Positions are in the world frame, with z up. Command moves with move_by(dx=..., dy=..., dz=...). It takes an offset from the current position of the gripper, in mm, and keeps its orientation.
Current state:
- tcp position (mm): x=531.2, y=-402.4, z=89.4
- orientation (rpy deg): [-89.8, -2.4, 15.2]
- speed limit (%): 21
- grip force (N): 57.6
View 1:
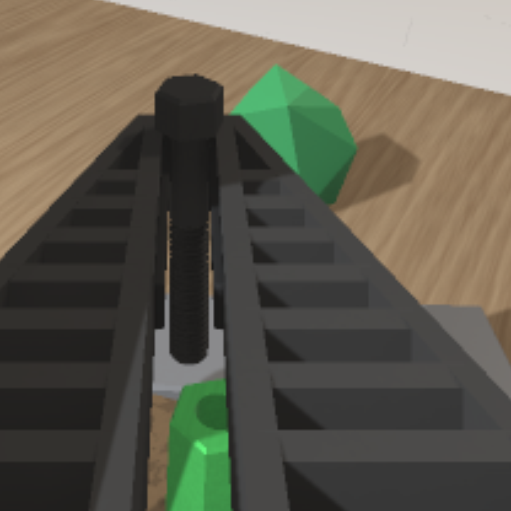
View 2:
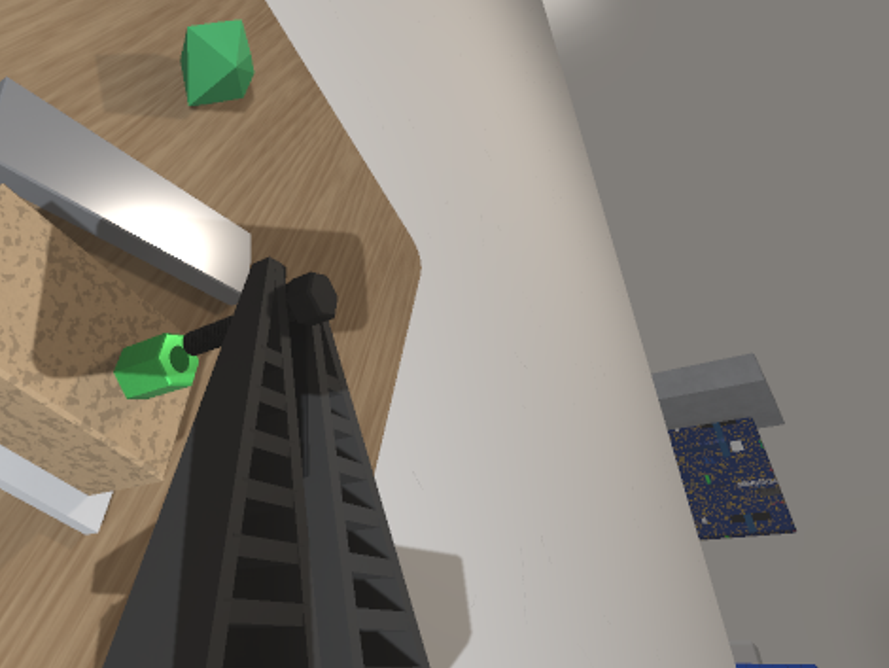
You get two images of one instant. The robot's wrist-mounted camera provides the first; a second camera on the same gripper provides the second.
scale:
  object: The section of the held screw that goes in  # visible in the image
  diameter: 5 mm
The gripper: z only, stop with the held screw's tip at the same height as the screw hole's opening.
move_by(dx=0.0, dy=0.0, dz=-7.3)
